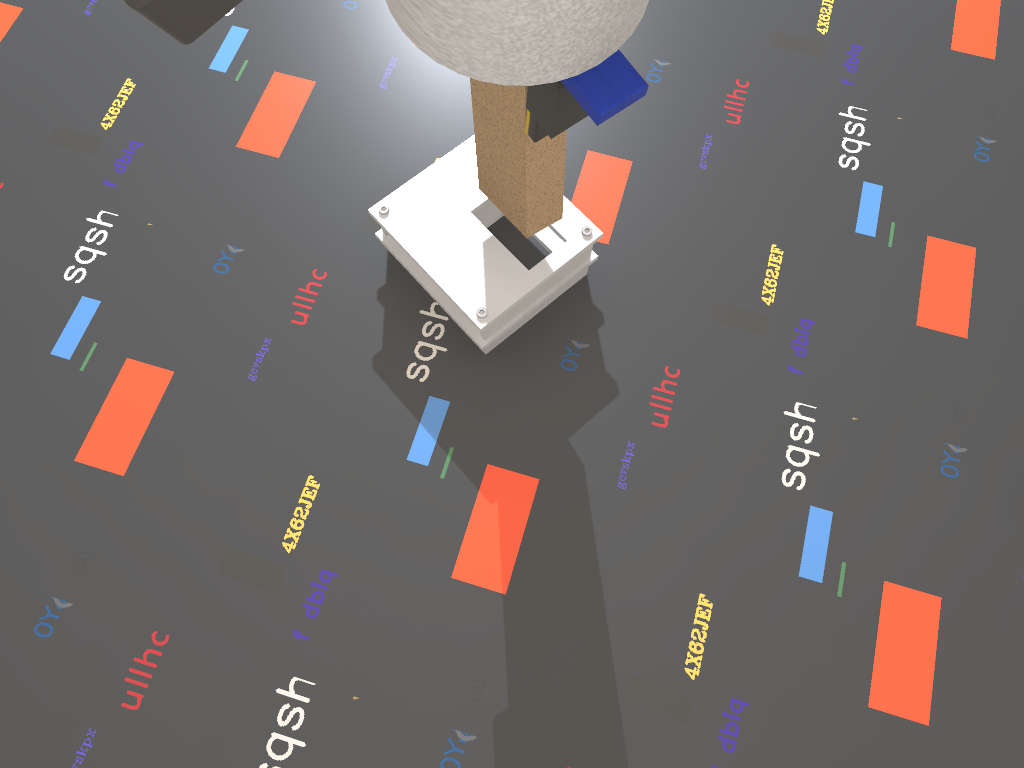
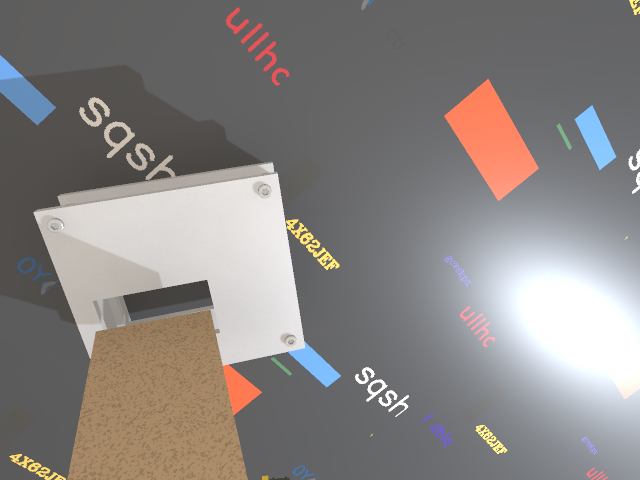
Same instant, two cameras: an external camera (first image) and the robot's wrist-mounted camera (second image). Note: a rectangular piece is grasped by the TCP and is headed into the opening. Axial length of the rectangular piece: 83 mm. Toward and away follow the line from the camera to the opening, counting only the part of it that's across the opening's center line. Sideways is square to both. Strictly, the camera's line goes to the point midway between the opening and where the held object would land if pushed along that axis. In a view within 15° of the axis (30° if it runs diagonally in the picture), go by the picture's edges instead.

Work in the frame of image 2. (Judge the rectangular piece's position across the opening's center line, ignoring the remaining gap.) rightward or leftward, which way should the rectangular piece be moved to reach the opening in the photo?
leftward
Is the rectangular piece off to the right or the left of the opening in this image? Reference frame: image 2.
The right
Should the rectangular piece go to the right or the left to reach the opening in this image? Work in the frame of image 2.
The left
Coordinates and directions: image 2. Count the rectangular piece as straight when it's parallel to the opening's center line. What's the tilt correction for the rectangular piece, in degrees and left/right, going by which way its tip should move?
10° right
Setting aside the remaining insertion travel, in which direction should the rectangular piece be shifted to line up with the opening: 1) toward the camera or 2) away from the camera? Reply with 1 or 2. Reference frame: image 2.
1
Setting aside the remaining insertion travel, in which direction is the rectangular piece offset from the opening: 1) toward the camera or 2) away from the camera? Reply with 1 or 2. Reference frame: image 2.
2
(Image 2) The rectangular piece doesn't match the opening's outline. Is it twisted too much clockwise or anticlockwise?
clockwise
